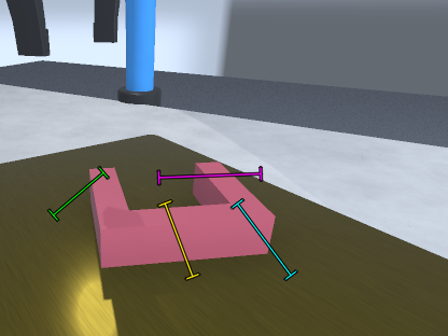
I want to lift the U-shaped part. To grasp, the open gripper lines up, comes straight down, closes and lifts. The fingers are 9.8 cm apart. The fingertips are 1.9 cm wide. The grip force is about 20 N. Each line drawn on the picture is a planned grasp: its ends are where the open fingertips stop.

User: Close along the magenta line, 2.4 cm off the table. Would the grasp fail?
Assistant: No
